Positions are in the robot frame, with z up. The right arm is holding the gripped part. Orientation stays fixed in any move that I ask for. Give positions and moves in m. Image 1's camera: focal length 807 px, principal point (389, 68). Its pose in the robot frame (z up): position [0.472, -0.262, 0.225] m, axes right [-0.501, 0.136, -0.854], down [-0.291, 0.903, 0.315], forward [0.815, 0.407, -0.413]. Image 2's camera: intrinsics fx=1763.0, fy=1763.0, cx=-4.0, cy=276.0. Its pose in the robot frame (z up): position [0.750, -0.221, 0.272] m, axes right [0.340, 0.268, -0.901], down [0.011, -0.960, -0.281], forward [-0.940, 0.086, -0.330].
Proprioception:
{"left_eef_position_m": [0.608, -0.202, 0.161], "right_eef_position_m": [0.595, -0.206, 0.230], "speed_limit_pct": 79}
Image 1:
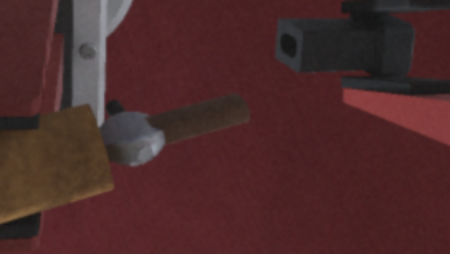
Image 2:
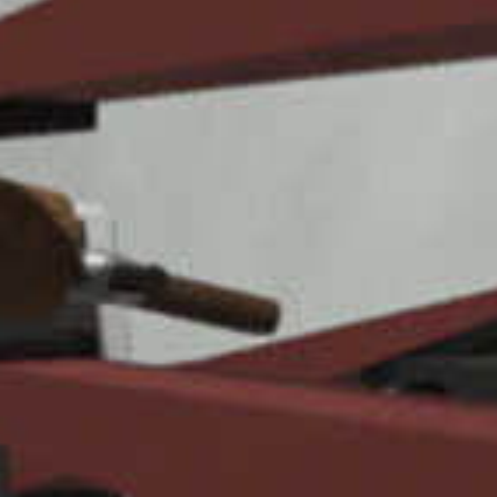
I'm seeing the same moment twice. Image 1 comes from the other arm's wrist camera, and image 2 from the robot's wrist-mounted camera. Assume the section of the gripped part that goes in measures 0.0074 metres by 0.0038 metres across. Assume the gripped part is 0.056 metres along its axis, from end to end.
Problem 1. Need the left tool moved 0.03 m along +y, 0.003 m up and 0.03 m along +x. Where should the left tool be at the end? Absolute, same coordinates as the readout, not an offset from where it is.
[0.638, -0.172, 0.164]
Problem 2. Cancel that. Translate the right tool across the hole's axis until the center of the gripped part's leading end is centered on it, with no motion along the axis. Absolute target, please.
[0.605, -0.214, 0.228]
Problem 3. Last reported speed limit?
79%
